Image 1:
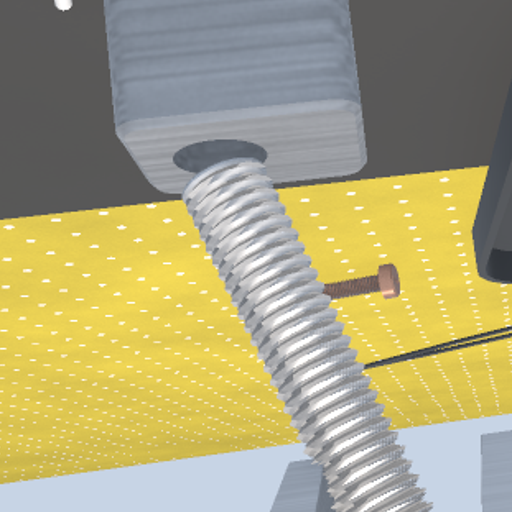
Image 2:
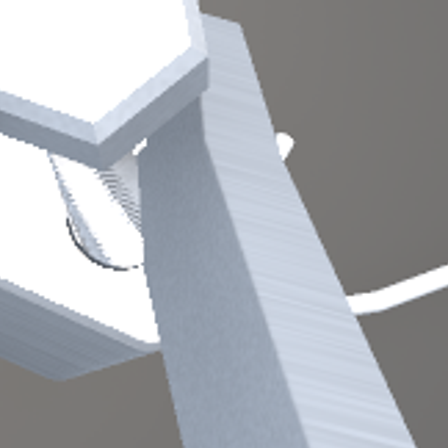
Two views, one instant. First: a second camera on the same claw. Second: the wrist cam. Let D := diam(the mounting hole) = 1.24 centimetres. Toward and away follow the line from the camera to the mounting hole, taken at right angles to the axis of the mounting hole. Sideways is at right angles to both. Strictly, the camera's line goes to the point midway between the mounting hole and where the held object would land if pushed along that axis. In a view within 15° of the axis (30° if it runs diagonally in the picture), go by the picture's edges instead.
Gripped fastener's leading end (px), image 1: (222, 180)
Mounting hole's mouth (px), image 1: (220, 157)
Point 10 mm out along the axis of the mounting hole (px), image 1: (228, 229)
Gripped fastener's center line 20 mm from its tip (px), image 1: (286, 310)
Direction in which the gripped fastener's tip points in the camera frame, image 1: [-0.45, -0.88, 0.16]
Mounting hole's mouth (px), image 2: (118, 214)
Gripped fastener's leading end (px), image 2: (124, 215)
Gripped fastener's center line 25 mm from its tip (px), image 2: (110, 156)
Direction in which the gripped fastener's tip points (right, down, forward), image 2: [0.06, 0.41, 0.91]
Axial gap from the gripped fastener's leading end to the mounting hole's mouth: 0.3 cm
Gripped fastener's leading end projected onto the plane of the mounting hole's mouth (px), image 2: (116, 220)
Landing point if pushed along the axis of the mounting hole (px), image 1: (219, 155)

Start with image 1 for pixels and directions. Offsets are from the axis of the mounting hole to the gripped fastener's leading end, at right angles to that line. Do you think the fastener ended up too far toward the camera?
Yes

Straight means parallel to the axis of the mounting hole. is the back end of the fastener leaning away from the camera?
no

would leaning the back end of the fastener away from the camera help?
yes

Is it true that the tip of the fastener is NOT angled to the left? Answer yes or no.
no

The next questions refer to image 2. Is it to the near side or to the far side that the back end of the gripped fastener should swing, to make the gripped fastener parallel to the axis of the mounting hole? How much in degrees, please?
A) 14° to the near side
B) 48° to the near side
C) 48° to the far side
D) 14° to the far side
D

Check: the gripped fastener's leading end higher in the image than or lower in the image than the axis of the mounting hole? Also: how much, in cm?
0.0 cm
